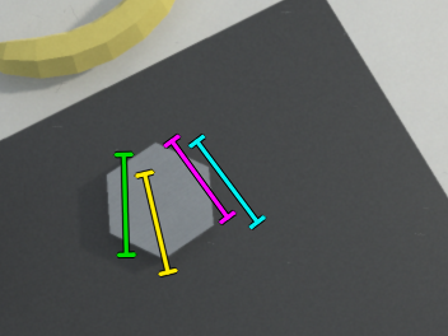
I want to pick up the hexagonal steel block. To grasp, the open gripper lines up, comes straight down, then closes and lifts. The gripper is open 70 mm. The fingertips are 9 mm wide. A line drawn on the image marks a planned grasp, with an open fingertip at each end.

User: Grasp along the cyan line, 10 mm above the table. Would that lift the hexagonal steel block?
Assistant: No
